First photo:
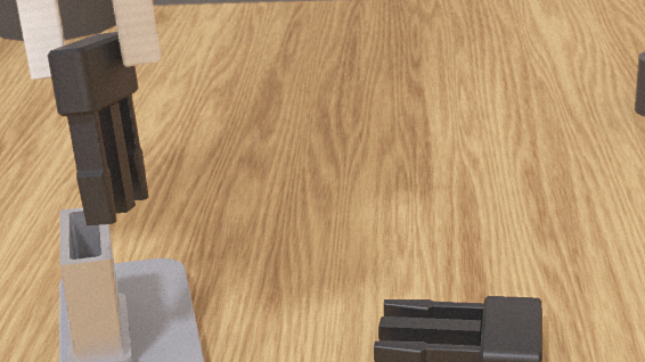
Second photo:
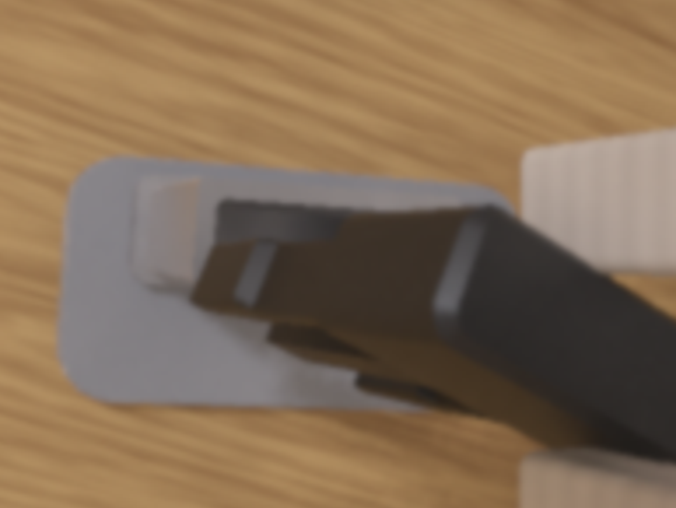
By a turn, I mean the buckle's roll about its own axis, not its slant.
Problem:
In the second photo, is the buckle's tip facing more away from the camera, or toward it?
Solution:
Away

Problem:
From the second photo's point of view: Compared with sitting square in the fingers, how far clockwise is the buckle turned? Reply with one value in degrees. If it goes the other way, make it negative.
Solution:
24

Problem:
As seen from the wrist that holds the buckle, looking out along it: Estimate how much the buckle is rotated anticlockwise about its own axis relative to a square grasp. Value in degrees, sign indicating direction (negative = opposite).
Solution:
-24
